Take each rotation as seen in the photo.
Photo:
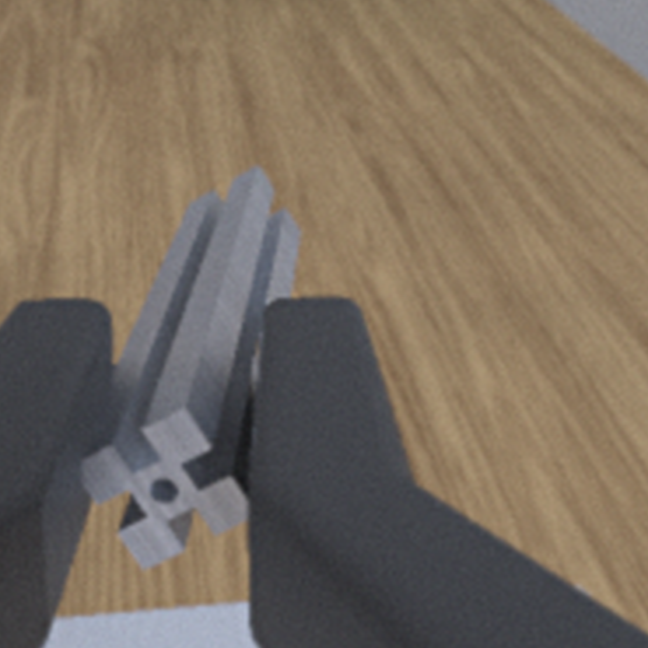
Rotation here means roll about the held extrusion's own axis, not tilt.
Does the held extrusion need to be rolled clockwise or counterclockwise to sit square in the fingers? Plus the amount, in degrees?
31° clockwise
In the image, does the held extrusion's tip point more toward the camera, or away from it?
away
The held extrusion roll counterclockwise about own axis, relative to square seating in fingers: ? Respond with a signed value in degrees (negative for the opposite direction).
31
